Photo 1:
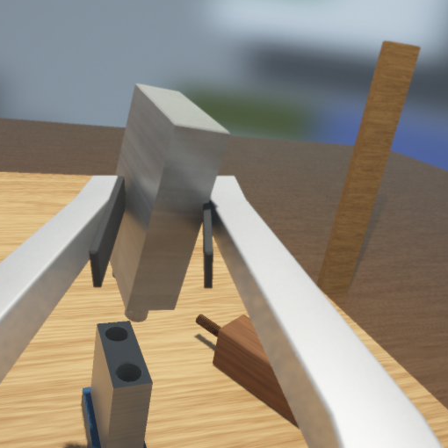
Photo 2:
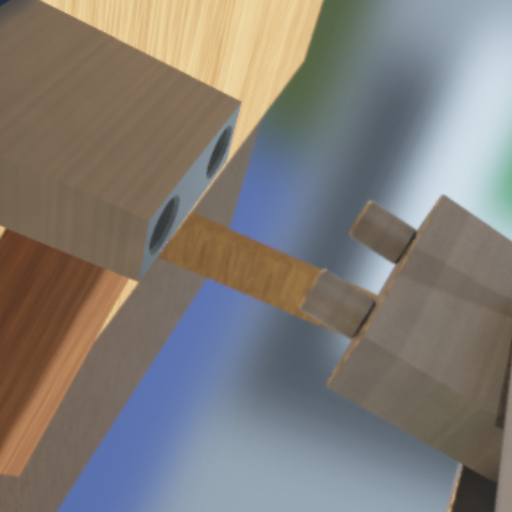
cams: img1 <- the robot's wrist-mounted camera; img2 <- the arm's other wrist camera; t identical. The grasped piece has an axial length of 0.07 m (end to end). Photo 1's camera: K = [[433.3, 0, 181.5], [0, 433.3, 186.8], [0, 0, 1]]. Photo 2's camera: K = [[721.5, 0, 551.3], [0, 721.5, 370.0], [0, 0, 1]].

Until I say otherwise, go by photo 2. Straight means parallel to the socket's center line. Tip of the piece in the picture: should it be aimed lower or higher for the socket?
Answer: lower
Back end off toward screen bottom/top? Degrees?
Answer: Toward screen bottom, 8°
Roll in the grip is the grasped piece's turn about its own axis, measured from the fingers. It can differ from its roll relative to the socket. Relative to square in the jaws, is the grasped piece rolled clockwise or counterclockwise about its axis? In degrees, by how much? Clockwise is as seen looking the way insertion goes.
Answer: 22° counterclockwise
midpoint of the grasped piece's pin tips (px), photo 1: [128, 294]
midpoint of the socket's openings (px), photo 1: [122, 350]
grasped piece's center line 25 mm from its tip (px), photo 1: [144, 234]
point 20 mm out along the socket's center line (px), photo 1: [128, 304]
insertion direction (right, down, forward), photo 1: [-0.14, 0.94, 0.31]
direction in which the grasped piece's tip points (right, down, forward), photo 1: [-0.26, 0.89, 0.38]
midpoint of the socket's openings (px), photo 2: [193, 186]
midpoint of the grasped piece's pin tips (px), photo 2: [335, 250]
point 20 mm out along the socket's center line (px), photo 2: [312, 241]
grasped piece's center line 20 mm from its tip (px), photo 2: [434, 312]
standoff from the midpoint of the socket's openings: 24 mm
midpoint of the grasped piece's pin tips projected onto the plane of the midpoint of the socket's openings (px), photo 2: [194, 184]
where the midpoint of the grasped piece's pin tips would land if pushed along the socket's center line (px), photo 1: [121, 350]
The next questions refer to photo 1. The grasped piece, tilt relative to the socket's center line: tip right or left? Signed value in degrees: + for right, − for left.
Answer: -7
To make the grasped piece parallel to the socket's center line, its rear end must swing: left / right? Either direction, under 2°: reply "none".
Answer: left
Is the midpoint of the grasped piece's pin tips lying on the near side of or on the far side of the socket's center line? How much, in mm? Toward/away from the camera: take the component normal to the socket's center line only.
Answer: 0 mm
